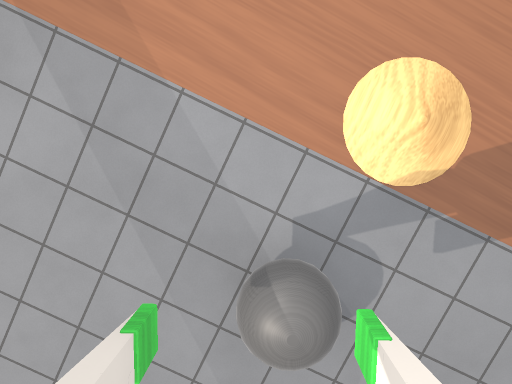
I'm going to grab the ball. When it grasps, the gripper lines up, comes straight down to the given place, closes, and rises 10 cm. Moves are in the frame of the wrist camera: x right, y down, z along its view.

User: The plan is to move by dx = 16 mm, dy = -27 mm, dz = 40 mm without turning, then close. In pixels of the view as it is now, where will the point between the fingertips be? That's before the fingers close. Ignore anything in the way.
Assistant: (287, 241)

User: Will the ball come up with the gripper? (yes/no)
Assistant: no

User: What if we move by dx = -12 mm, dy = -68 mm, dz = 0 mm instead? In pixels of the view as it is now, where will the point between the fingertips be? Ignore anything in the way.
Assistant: (225, 147)

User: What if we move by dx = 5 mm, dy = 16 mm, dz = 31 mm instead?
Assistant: (267, 335)
